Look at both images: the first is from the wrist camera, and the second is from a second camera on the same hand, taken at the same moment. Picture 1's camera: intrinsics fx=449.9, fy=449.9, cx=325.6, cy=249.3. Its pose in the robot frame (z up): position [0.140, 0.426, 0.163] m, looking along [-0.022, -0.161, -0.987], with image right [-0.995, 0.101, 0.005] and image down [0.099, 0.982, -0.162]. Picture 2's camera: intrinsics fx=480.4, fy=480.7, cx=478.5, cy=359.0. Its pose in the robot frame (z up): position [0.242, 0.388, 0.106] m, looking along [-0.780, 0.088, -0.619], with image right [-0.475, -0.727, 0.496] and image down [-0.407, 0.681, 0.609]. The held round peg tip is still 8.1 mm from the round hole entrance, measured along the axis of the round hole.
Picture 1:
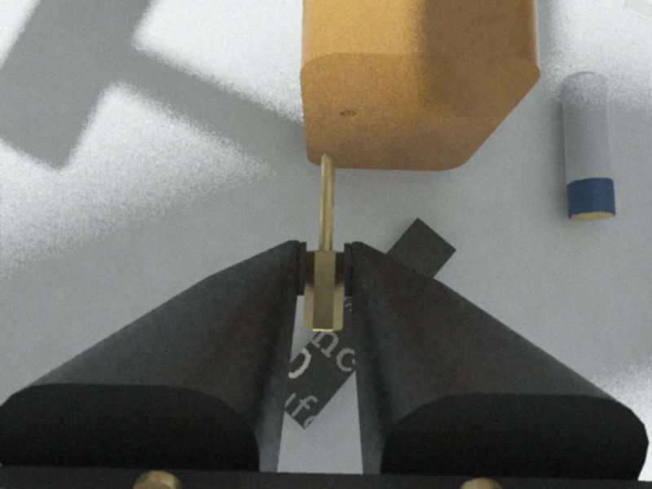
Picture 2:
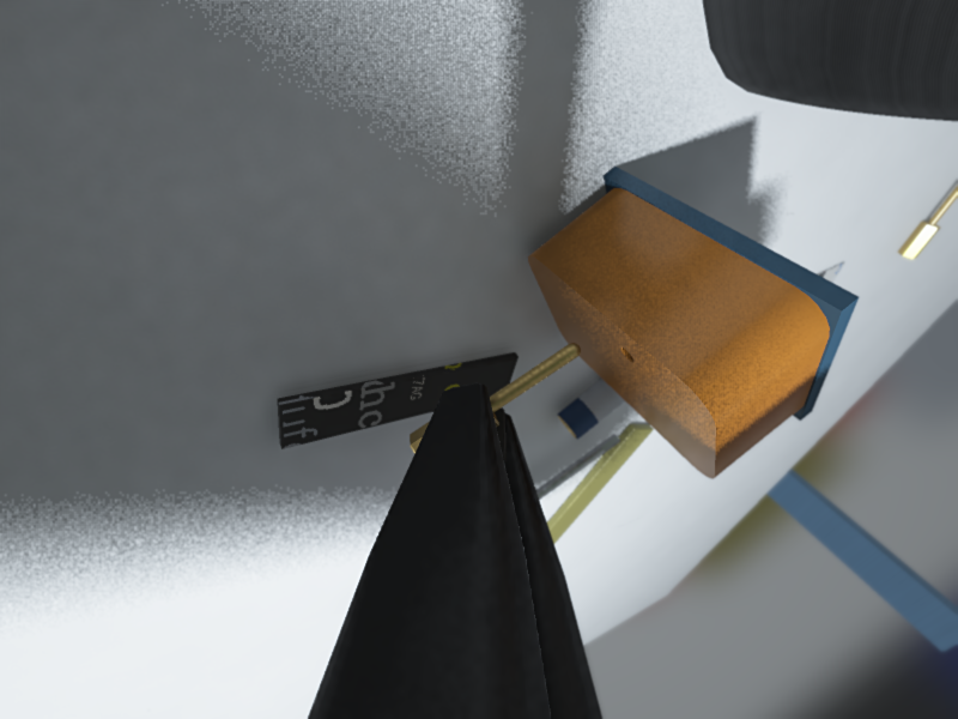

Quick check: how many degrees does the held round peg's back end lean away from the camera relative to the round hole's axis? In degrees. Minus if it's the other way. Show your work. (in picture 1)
If it were straight, the held round peg would be seen about 69° from end-on
It's seen about 74° from end-on
Its back end leans 74 - 69 = 5° further from the camera, so its tip points nearer to the camera
Answer: 5
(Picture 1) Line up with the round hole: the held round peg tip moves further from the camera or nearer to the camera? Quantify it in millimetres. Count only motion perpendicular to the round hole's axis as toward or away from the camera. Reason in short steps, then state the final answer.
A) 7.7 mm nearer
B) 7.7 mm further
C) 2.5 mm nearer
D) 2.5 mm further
Picture 1: tip at (328, 153), round hole at (348, 114)
Picture 2: tip at (579, 346), round hole at (627, 354)
Let g be the gap along the axis, d the offset away from picture 1's camera, and s the offset to the right in picture 1
s ≈ -5.3 mm
In picture 1 it looks 10.6 mm out along the axis: 0.9 g + 0.44 d + 0.01 s = 10.6
In picture 2 it looks -9.3 mm across the axis (down is positive): -0.87 d + 0.49 s = -9.3
Solving: g = 8.1 mm, d = 7.7 mm
Answer: A
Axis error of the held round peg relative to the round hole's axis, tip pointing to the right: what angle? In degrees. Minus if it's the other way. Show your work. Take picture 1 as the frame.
Tip at (328, 153)
50 mm back along its center line: (322, 328)
If it were straight, that would be at (323, 330)
The difference has a component of 1.5 px to the left
At about 3.64 px/mm, that's 1.5 / 3.64 = 0.4 mm
Its back end leans asin(0.4 / 50) = 0° that way
Answer: 0
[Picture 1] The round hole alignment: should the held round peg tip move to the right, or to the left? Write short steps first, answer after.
Tip at (328, 153), round hole at (348, 114)
Gap along the axis ≈ 8.1 mm
Pushed straight in, it lands at (329, 126)
Its miss has a component of 18.7 px to the left
Scale that way ≈ 3.55 px/mm
Offset = 18.7 / 3.55 = 5.3 mm
Answer: right
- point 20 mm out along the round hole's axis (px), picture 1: (347, 185)
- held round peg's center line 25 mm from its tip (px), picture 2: (498, 400)
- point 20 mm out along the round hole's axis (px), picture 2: (566, 403)
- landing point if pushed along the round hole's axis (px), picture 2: (603, 326)
